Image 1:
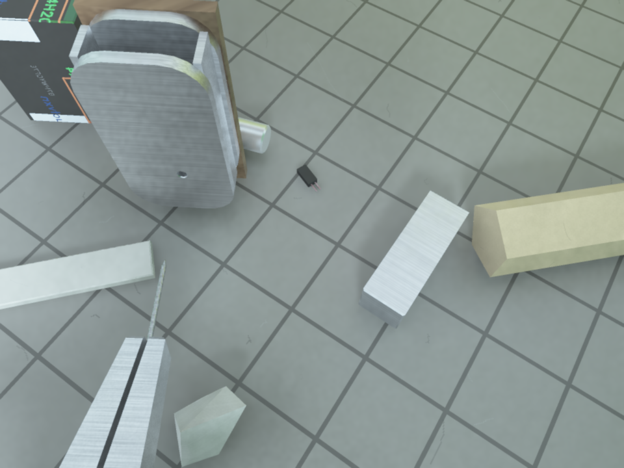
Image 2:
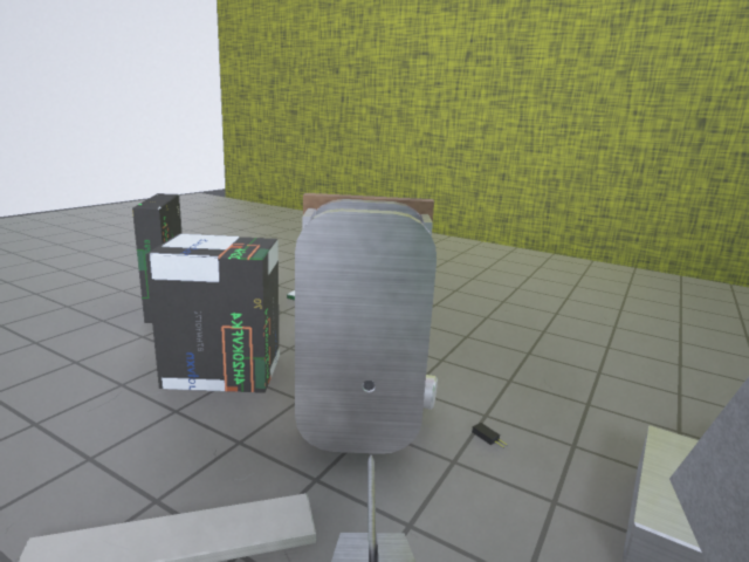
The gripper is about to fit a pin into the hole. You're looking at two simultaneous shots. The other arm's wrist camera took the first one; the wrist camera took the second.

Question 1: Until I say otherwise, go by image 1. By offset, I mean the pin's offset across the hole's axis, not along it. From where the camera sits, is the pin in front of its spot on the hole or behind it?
in front
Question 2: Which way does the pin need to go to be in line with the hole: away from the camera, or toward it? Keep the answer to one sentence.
It needs to go away from the camera.
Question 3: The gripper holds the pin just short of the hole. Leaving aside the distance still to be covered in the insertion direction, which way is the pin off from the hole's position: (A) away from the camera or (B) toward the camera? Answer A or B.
B
